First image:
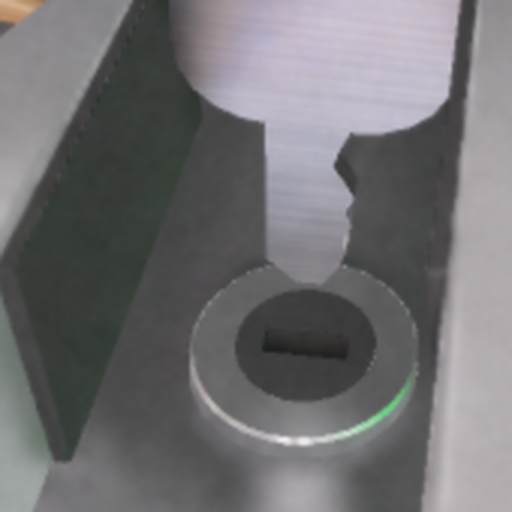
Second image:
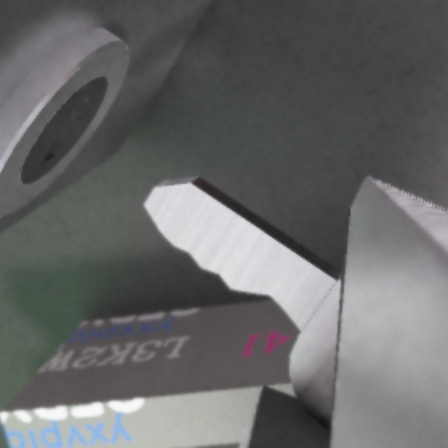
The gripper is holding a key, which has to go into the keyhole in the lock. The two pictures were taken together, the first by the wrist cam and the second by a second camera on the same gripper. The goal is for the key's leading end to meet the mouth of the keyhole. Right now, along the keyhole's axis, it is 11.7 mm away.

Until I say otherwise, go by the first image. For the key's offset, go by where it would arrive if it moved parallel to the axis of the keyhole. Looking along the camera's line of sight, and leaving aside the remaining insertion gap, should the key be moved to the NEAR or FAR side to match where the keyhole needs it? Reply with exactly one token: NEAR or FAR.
FAR
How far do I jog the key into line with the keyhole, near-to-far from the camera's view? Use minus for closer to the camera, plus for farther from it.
+1 mm
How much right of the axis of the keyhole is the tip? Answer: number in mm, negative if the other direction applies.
0
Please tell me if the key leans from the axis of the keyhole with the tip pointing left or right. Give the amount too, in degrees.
Right, 1 degree
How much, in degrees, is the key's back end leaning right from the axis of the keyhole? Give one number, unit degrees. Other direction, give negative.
-1
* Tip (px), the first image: [311, 272]
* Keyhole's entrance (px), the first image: [306, 343]
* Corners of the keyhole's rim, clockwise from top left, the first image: [266, 327], [350, 336], [346, 360], [261, 351]
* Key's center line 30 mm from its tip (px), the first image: [318, 36]
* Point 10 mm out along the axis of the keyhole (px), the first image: [309, 278]
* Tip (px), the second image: [154, 192]
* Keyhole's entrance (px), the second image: [65, 129]
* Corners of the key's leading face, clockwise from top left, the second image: [154, 187], [164, 180], [153, 197], [144, 204]
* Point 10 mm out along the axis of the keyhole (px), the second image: [144, 180]
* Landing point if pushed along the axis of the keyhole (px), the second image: [61, 132]
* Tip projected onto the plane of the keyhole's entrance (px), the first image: [307, 349]
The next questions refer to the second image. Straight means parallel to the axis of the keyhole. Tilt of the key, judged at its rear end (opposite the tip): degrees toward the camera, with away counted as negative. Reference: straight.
3°
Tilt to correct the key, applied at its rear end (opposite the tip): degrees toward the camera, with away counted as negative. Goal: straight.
-3°
